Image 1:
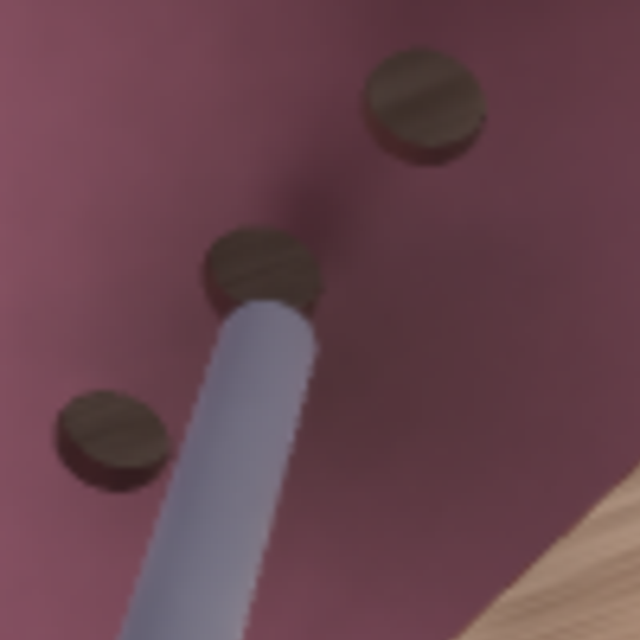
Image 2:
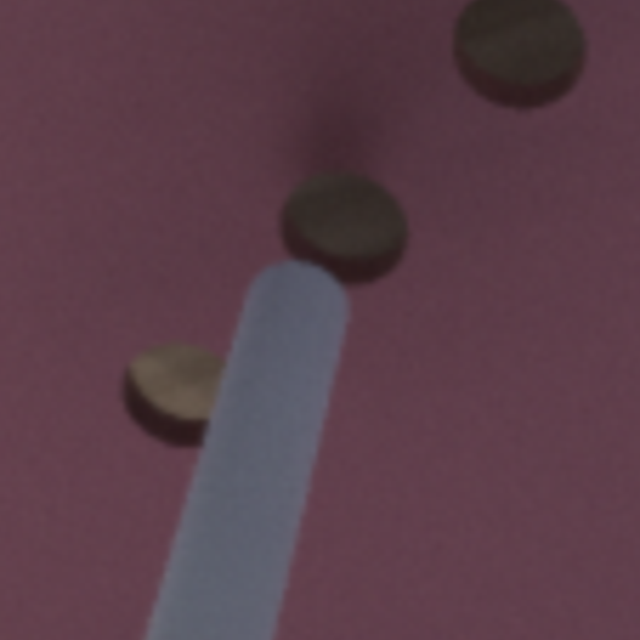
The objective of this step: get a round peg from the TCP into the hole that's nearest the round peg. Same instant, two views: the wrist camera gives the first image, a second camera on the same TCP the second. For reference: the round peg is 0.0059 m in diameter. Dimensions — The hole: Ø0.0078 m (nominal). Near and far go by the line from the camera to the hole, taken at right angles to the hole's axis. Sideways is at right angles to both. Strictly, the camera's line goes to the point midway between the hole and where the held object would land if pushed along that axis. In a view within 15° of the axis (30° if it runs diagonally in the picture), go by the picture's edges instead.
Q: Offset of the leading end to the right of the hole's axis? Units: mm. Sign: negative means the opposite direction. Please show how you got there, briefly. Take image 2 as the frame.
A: Leading end at (298,305), hole at (344,229)
Gap along the axis ≈ 9.1 mm
Pushed straight in, it lands at (316,230)
Its miss has a component of 27.1 px left
Scale that way ≈ 16.79 px/mm
Offset = 27.1 / 16.79 = 1.6 mm
Answer: -1.6
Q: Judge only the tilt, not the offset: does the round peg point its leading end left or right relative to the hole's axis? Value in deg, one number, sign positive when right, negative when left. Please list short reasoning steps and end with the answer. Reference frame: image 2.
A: Leading end at (298,305)
30 mm back along its center line: (215,616)
If it were straight, that would be at (222,612)
The difference has a component of 5.6 px left
At about 20.72 px/mm, that's 5.6 / 20.72 = 0.3 mm
Its rear end leans asin(0.3 / 30) = 1° that way, so its leading end points right
Answer: 1
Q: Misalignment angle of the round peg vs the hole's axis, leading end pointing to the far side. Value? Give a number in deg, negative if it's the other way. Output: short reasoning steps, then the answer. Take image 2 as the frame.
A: If it were straight, the round peg would be seen about 31° from end-on
It's seen about 32° from end-on
Its rear end leans 32 - 31 = 1° to the far side, so its leading end points to the near side
Answer: -1
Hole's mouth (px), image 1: (261,281)
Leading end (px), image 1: (268,343)
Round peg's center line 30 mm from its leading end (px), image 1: (193,597)
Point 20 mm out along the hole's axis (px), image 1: (212,427)
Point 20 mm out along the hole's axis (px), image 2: (304,405)
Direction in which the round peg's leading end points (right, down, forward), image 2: [-0.02, -0.62, 0.78]
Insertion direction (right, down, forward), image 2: [-0.03, -0.62, 0.79]
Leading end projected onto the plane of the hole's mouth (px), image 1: (287,281)
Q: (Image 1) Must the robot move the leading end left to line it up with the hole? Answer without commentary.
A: Yes
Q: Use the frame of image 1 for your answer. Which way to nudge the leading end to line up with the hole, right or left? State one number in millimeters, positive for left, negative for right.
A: 1.6
